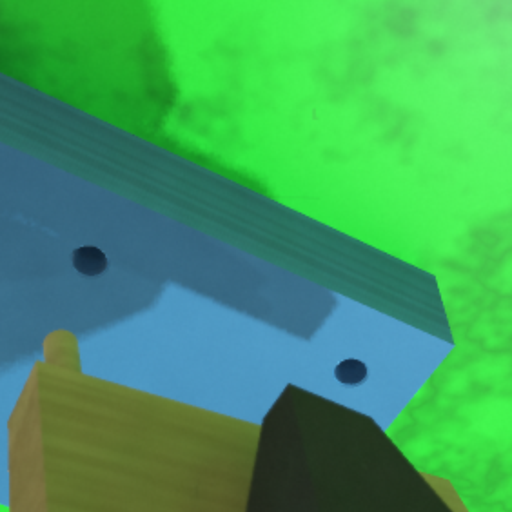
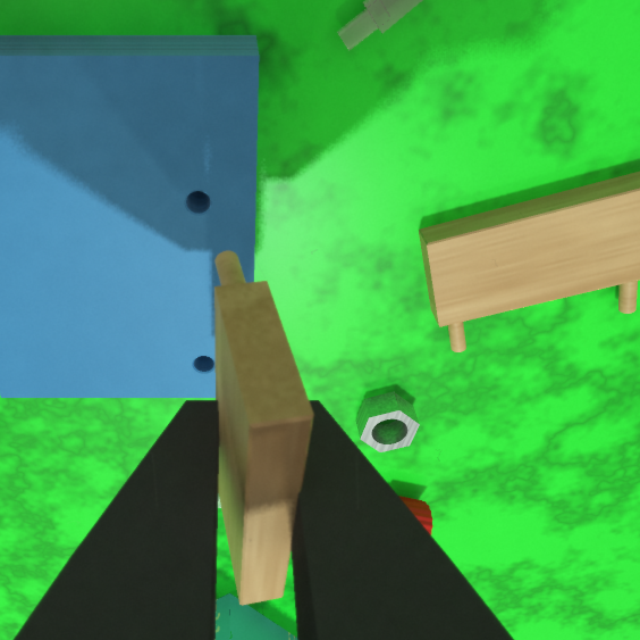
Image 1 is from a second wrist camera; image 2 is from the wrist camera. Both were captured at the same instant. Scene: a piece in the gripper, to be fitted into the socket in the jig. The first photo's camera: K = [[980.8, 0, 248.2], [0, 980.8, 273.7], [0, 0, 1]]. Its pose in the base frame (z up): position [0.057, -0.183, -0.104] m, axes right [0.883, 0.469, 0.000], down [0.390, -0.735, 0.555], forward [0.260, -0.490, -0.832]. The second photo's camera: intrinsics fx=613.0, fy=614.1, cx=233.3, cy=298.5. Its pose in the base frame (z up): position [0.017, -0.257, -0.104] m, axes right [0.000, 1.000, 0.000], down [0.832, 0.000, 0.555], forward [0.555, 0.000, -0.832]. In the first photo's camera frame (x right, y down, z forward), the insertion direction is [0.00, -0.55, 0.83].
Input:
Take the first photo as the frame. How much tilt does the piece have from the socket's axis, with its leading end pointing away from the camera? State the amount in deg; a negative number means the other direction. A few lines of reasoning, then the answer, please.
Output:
Leading end at (224, 391)
10 mm back along its center line: (240, 437)
If it were straight, that would be at (222, 445)
The difference has a component of 6.1 px nearer to the camera
At about 6.07 px/mm, that's 6.1 / 6.07 = 1.0 mm
Its back end leans asin(1.0 / 10) = 6° that way, so its leading end points further from the camera
Final answer: +6
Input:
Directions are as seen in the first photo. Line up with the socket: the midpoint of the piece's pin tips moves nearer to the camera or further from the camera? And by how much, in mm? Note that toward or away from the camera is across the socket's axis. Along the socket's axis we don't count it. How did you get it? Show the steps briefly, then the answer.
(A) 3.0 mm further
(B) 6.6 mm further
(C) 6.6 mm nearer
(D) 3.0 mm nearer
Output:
The first photo: leading end at (224, 391), socket at (225, 319)
The second photo: leading end at (225, 345), socket at (201, 290)
Let g be the gap along the axis, d the offset away from the first photo's camera, and s the offset to the right in the first photo
s ≈ 0.2 mm
In the first photo it looks 9.3 mm out along the axis: 0.59 g + 0.8 d = 9.3
In the second photo it looks 5.7 mm across the axis (right is positive): -0.85 d + 0.52 s = 5.7
Solving: g = 24.7 mm, d = -6.6 mm
Final answer: B
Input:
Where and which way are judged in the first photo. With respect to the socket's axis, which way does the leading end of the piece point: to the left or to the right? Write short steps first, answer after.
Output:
Leading end at (224, 391)
10 mm back along its center line: (240, 437)
If it were straight, that would be at (222, 445)
The difference has a component of 18.1 px to the right
At about 8.24 px/mm, that's 18.1 / 8.24 = 2.2 mm
Its back end leans asin(2.2 / 10) = 13° that way, so its leading end points to the left
Final answer: left
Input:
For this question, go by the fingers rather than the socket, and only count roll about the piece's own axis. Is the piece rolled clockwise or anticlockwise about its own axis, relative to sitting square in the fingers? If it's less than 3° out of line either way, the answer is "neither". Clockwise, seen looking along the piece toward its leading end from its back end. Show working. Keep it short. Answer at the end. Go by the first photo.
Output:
Across its leading end, its midline runs from (44, 337) to (378, 437)
Square in the fingers, that would run from (43, 339) to (379, 435)
So it's rolled about 1° clockwise
Final answer: neither
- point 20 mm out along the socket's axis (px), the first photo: (222, 406)
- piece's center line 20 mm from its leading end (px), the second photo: (245, 427)
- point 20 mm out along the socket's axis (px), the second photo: (197, 342)
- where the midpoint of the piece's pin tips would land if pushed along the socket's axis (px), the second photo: (226, 281)
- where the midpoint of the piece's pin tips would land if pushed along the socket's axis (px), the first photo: (227, 284)
